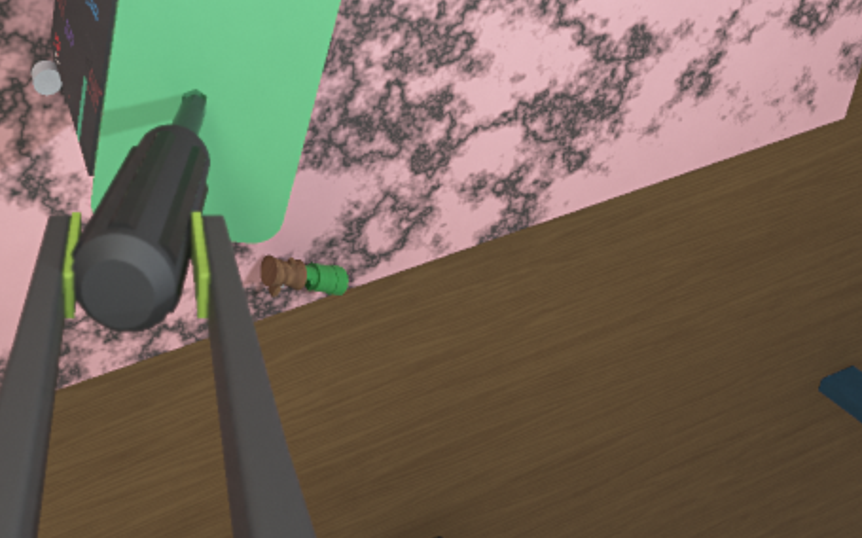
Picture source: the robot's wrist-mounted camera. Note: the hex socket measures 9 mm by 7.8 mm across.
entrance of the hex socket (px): (193, 101)
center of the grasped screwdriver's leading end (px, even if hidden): (194, 105)
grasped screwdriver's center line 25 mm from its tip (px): (182, 135)
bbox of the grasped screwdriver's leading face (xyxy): [184, 95, 204, 115]
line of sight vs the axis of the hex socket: 28 degrees
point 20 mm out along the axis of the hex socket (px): (199, 134)
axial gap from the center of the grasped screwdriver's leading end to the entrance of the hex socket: 3 mm
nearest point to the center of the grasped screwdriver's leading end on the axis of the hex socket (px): (194, 105)
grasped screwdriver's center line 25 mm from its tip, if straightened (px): (202, 148)
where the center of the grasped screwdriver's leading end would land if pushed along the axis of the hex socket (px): (193, 101)
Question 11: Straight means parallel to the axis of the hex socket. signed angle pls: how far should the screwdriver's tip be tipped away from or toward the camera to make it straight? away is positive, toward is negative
-11°
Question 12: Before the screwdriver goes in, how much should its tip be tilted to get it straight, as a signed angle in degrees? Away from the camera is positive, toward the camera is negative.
-11°
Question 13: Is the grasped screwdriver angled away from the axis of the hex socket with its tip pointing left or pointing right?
right
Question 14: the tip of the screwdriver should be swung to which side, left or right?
left
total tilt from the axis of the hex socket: 15 degrees
